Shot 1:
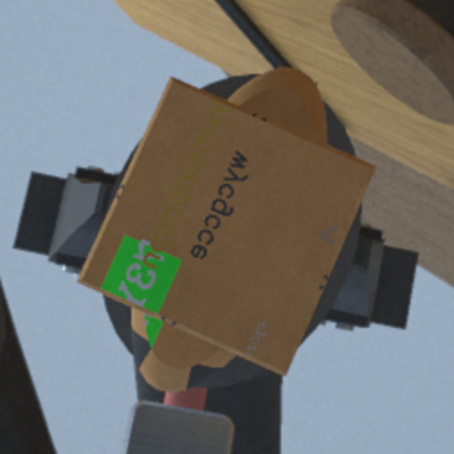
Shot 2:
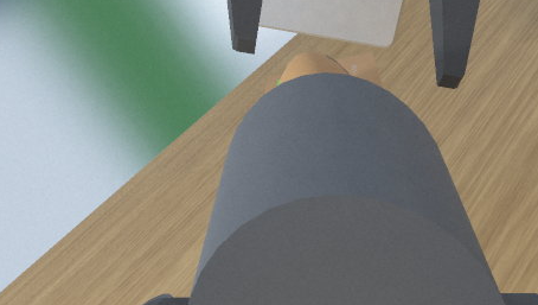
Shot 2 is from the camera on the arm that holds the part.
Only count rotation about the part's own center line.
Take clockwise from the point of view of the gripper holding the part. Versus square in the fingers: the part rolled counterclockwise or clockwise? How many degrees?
12 degrees counterclockwise
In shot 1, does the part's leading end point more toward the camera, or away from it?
toward
